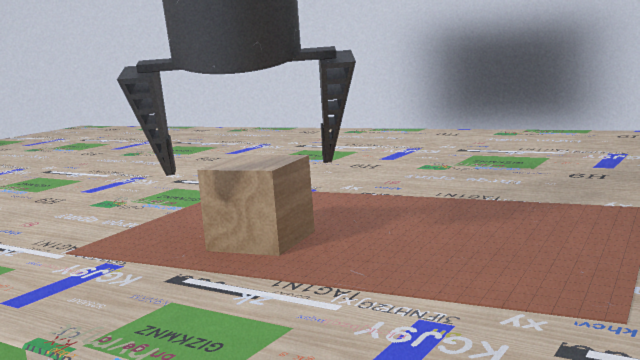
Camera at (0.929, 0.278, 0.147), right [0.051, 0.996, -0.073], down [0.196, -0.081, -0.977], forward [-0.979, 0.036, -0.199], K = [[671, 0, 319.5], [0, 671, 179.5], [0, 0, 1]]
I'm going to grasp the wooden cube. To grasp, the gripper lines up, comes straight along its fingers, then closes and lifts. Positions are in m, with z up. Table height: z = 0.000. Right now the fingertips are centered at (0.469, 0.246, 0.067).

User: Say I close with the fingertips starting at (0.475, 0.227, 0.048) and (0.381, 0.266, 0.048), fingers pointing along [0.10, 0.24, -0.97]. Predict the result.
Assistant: It's held firmly, and lifts cleanly.
